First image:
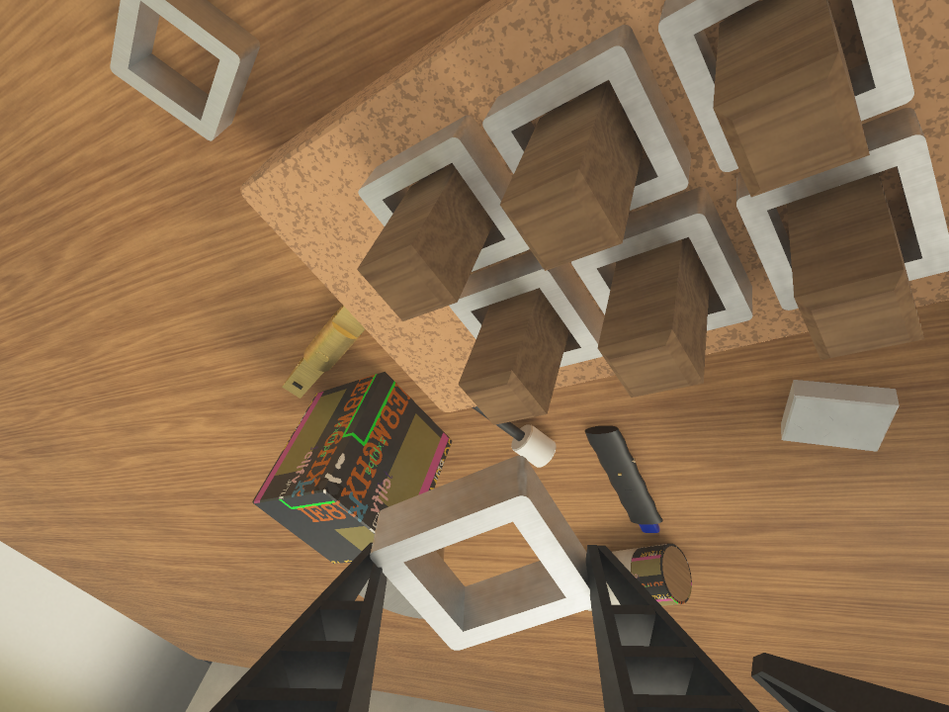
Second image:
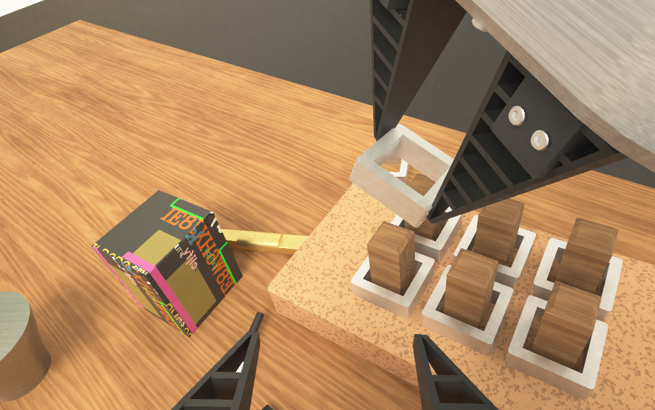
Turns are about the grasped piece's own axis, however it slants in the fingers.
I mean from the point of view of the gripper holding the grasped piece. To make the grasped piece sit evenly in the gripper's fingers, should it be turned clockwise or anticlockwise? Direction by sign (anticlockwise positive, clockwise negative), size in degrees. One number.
-28.2
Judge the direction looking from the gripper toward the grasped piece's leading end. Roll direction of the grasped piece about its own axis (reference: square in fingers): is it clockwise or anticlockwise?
anticlockwise
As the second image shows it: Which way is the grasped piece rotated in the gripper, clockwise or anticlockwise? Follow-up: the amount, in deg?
28.2° anticlockwise
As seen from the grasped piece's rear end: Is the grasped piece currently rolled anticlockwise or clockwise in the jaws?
anticlockwise
